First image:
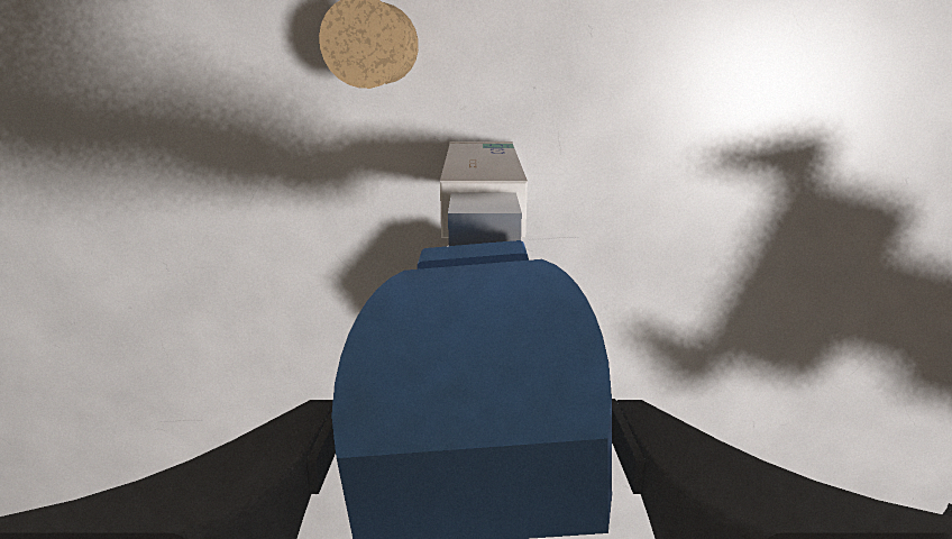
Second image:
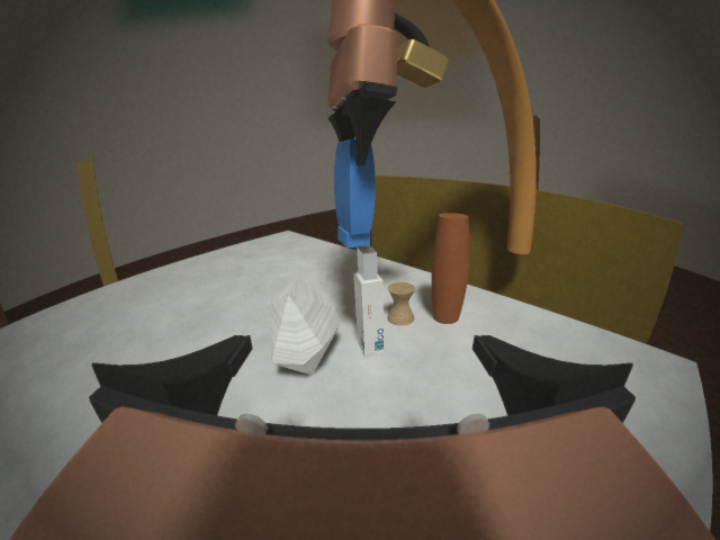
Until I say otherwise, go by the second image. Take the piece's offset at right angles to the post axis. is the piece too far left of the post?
yes

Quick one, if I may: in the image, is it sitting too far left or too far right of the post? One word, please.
left

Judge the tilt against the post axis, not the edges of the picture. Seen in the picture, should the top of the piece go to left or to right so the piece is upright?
left

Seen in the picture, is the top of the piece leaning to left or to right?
right
